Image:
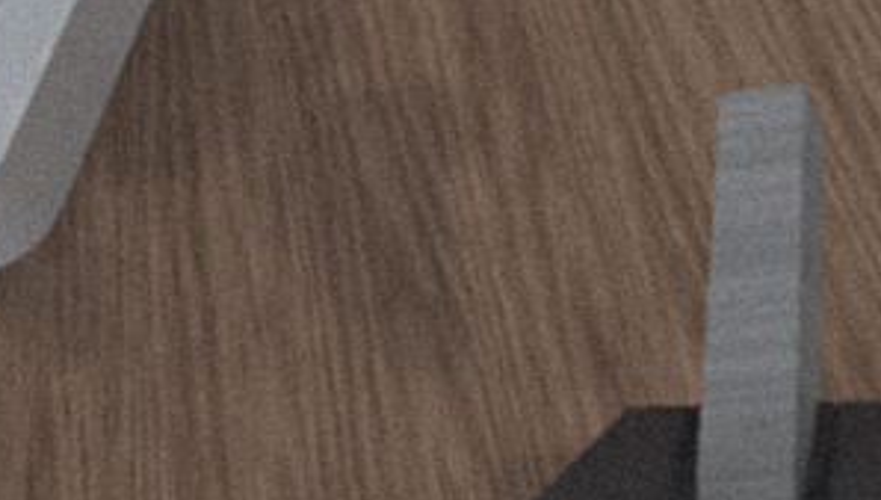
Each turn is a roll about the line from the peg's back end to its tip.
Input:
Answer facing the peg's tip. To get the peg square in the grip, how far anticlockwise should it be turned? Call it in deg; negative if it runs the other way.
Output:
11
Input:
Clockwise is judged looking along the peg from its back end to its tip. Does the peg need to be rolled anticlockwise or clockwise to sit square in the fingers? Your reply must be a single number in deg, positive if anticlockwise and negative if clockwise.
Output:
-11
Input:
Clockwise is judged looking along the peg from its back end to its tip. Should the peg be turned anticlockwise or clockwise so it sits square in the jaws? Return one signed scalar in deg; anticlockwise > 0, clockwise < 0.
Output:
-11
